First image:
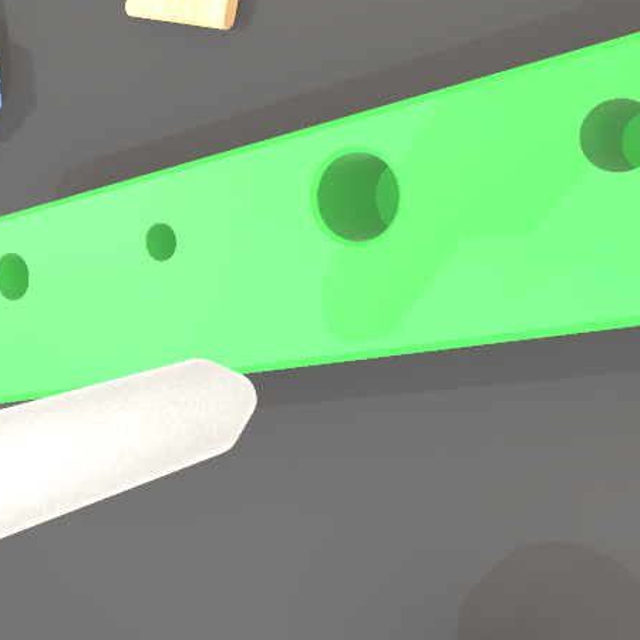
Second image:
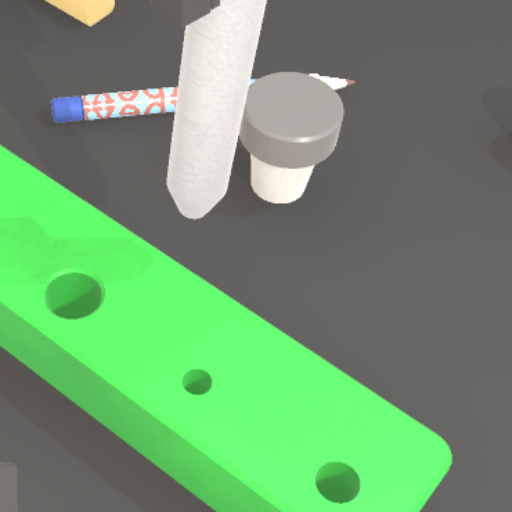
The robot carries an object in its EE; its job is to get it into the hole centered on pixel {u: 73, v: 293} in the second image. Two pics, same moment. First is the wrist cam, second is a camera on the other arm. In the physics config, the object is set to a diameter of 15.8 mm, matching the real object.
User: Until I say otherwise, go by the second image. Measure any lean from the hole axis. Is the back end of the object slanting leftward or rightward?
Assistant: It slants rightward.

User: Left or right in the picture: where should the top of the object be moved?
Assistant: Left

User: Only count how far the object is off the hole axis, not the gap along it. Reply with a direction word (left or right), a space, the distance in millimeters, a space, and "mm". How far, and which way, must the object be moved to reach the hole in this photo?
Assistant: left 32.9 mm

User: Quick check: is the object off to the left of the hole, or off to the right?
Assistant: It's off to the right.

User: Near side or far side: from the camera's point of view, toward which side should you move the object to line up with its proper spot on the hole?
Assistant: Near side

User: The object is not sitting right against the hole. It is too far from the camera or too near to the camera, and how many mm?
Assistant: Too far from the camera, by 11.7 mm.
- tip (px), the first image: [237, 395]
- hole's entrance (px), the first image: [354, 196]
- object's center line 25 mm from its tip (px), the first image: [140, 427]
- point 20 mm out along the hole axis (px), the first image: [297, 197]
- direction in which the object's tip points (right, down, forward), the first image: [0.67, -0.07, 0.74]
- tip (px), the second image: [193, 208]
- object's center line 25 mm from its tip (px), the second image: [204, 138]
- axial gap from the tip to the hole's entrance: 21.9 mm
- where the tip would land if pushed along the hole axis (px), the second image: [189, 259]
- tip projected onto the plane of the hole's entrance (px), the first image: [303, 377]

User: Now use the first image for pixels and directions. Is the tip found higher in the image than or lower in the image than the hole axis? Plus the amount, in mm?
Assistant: 30.8 mm lower
